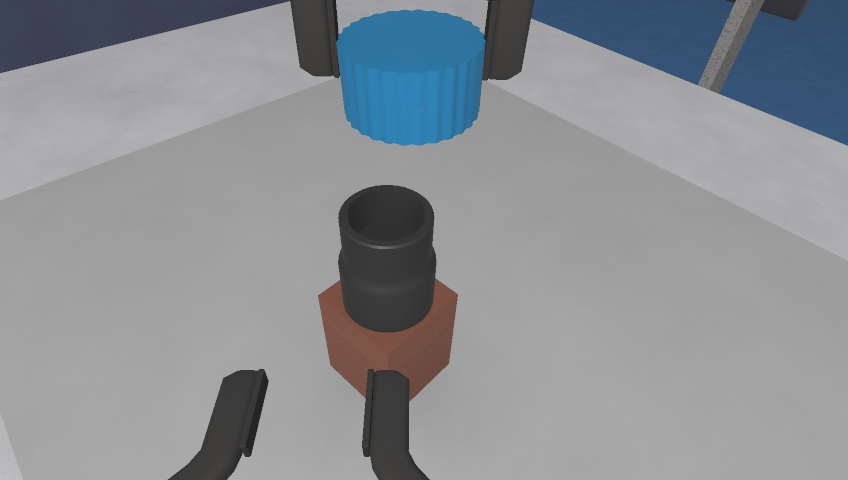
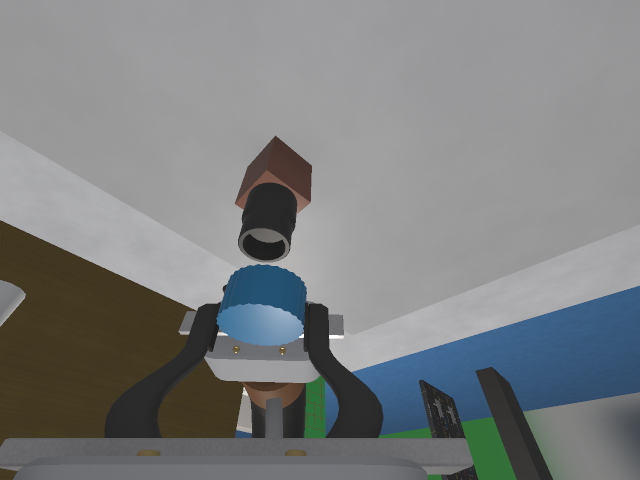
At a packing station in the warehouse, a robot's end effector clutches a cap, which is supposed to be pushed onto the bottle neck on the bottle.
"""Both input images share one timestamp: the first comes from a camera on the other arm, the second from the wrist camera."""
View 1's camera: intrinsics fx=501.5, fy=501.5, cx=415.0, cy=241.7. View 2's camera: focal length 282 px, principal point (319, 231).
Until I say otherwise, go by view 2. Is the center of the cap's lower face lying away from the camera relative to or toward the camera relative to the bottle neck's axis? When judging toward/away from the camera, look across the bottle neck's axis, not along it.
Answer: toward

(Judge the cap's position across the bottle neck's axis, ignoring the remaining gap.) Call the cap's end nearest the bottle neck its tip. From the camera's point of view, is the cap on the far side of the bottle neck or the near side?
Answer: The near side

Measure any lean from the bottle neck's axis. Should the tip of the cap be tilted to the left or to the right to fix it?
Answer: The tip should be tilted to the left.

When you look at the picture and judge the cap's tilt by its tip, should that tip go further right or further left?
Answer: The tip should go further left.

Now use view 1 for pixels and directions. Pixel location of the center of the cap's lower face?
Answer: (411, 107)

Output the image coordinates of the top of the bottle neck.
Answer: (386, 213)

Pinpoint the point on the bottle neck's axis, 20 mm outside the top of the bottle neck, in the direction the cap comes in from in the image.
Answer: (385, 155)

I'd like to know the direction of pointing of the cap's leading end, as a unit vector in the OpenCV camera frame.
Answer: [0.01, 0.70, 0.71]

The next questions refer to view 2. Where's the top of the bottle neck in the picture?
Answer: (264, 246)

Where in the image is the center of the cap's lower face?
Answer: (268, 288)

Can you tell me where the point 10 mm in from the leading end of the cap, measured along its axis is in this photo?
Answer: (264, 309)

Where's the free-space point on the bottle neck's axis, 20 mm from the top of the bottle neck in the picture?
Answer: (258, 277)

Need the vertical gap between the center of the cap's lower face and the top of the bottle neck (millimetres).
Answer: 30.5

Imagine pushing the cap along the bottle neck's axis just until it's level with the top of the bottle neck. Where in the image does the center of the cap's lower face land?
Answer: (275, 238)

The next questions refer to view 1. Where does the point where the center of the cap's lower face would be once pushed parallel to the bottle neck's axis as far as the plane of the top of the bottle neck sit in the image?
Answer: (410, 200)

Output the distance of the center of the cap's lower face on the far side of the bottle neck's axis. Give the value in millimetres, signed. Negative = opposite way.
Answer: 5.7
